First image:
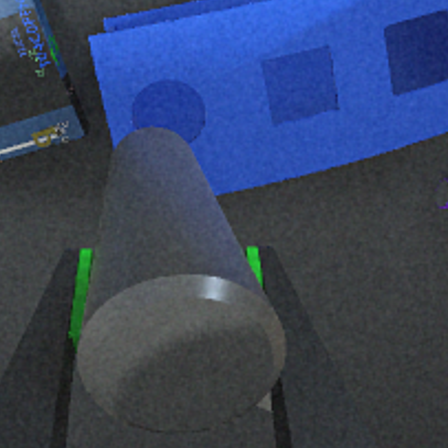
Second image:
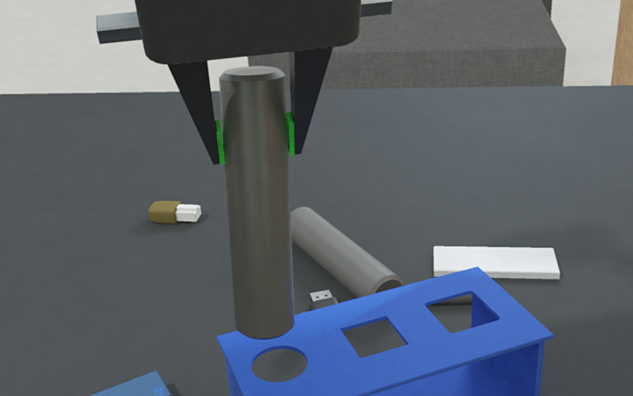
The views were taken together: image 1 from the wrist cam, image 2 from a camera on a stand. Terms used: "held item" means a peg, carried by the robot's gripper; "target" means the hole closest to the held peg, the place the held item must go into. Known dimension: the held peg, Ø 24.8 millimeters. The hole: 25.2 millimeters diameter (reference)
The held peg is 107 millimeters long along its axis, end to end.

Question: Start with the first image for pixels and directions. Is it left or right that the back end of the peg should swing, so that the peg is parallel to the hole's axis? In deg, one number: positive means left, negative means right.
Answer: 3.0
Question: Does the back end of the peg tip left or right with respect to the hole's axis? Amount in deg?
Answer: 3.0° right
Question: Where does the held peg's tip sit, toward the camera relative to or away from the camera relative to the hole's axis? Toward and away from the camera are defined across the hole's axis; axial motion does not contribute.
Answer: Away
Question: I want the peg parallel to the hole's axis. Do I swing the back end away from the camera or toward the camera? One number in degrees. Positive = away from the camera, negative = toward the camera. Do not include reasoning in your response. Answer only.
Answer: 8.6
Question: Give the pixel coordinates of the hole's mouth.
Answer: (168, 115)
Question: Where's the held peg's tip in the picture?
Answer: (152, 165)
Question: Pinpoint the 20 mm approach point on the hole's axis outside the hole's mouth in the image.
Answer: (168, 134)
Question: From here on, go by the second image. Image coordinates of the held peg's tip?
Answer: (265, 327)
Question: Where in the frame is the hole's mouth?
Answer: (279, 363)
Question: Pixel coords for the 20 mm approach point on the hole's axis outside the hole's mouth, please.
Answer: (275, 326)
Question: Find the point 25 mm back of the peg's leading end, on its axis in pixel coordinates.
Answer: (262, 272)
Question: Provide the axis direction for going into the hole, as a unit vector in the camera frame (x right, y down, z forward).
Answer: [0.06, 0.89, 0.45]
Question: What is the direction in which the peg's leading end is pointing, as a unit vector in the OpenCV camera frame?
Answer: [0.03, 0.95, 0.31]
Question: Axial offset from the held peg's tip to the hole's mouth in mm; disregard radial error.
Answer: 26 mm
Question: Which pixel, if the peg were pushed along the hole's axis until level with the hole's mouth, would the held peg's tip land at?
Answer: (270, 376)
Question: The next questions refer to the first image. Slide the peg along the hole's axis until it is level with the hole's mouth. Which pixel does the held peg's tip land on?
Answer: (154, 137)
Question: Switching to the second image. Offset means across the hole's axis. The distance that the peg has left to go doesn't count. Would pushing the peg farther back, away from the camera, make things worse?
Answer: No
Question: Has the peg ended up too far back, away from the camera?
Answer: No
